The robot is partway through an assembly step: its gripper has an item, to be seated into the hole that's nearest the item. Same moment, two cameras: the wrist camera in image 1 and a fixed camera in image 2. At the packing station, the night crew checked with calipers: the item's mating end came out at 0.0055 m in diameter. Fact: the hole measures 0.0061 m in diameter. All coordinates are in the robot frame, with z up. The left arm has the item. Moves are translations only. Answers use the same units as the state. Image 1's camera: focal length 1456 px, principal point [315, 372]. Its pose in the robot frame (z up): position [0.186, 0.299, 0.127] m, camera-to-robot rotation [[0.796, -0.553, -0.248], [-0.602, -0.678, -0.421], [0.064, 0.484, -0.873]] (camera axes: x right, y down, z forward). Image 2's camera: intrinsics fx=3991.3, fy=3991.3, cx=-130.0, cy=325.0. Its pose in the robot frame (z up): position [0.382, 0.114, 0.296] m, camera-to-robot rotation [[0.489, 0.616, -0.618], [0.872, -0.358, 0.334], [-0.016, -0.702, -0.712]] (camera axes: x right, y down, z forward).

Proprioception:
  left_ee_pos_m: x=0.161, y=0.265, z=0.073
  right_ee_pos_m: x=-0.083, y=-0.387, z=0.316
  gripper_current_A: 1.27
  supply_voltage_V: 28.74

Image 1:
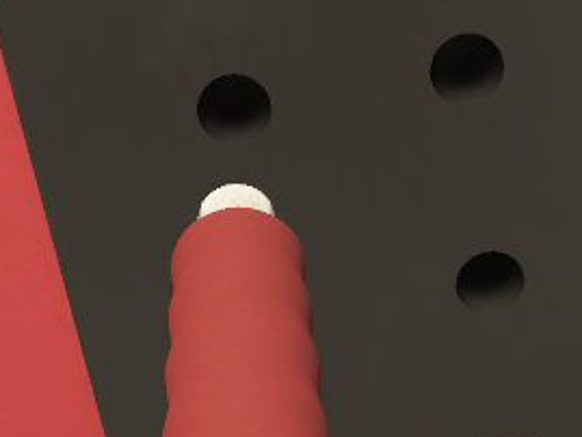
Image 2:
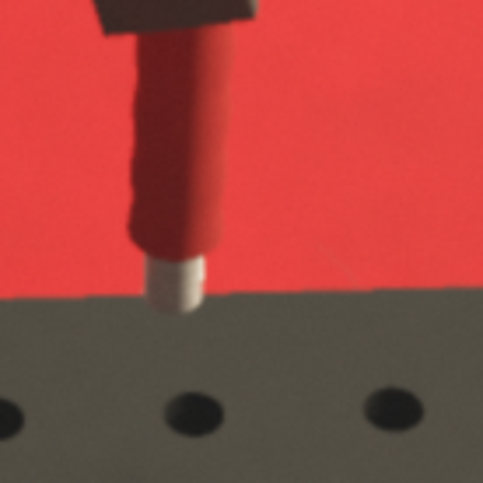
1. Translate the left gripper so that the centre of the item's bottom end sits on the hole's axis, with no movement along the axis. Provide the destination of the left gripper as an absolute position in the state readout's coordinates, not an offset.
x=0.163, y=0.267, z=0.073

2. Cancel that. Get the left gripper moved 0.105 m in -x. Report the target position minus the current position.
x=-0.105, y=0.000, z=0.000
